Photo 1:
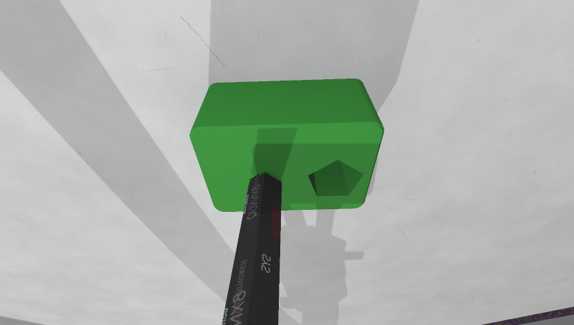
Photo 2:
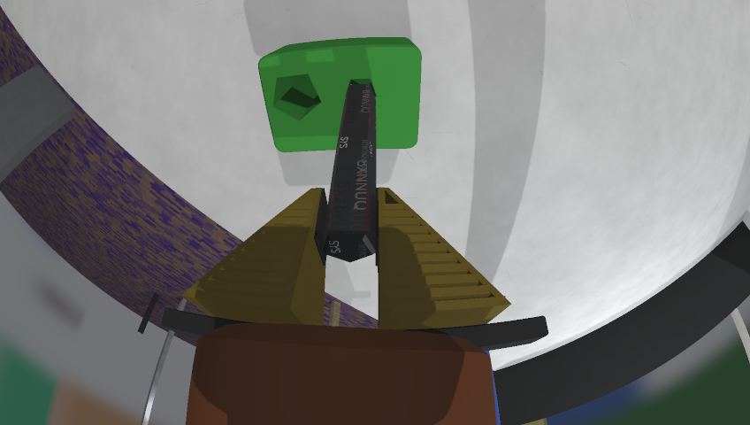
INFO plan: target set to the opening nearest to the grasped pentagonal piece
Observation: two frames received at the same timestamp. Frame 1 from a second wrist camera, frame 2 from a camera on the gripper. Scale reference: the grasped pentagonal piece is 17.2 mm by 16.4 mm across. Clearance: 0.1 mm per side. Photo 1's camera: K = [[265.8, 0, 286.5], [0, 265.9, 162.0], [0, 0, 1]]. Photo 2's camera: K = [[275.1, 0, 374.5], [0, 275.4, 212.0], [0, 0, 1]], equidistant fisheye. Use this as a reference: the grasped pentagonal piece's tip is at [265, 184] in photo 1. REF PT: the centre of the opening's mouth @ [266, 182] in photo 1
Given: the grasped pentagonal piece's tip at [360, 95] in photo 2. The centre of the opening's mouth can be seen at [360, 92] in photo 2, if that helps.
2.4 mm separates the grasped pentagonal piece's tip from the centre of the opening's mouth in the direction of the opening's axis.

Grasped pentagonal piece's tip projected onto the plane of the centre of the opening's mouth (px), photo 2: [360, 93]
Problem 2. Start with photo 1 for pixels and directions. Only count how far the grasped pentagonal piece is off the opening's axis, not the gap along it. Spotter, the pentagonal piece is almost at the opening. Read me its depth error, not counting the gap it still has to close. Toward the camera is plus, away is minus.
+1.0 mm
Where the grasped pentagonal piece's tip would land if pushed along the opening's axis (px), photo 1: [266, 181]
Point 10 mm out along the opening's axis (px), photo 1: [265, 197]
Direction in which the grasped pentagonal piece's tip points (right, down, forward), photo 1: [0.00, -0.55, 0.83]
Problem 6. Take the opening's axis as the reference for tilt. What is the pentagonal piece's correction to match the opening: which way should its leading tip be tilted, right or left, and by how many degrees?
Left, 1.6 degrees
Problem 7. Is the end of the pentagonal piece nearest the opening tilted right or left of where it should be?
right
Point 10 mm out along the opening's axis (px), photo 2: [359, 97]
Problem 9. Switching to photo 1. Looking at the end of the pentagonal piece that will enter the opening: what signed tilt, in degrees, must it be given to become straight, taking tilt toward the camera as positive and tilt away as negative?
9.8°
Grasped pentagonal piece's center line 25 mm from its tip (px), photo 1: [262, 218]
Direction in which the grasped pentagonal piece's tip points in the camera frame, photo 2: [0.00, -0.79, 0.62]
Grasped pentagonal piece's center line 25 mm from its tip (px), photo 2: [357, 119]
